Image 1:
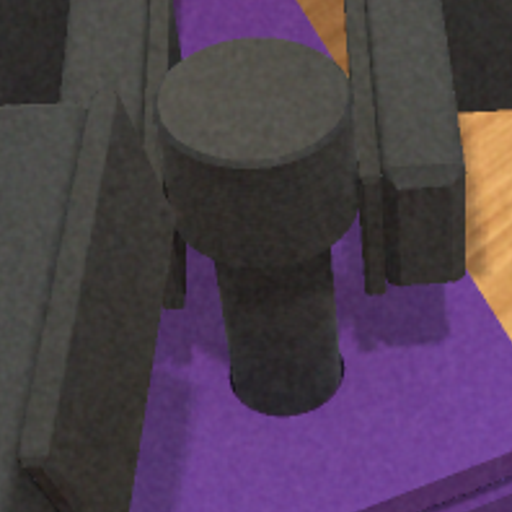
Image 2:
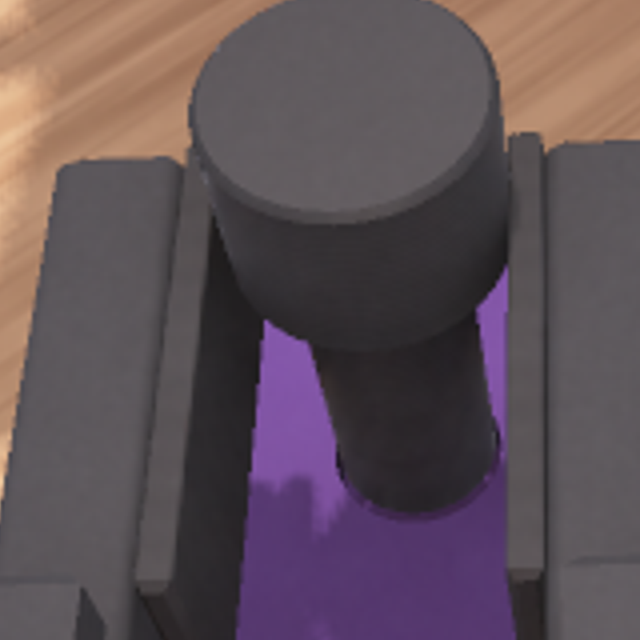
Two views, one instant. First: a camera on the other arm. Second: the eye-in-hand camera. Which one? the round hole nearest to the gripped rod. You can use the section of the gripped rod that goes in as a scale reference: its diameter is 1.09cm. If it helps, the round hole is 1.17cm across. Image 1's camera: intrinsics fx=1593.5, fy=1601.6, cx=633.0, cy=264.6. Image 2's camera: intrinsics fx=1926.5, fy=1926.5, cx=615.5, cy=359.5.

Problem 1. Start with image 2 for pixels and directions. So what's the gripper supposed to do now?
It's lined up and straight, so push it straight in.
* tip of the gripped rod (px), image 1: (287, 372)
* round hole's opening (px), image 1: (287, 371)
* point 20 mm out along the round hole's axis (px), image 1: (270, 235)
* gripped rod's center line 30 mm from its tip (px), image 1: (261, 157)
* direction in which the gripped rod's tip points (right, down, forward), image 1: [-0.08, 0.68, 0.73]
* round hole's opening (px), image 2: (418, 449)
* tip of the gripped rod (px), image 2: (418, 445)
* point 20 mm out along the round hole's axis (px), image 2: (383, 283)
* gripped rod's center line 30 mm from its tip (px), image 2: (360, 177)
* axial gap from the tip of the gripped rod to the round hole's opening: 0 mm
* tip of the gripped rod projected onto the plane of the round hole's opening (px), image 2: (418, 446)
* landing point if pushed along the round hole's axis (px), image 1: (287, 373)
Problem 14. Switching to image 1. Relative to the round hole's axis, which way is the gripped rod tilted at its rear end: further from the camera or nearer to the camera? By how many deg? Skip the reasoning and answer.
0 degrees
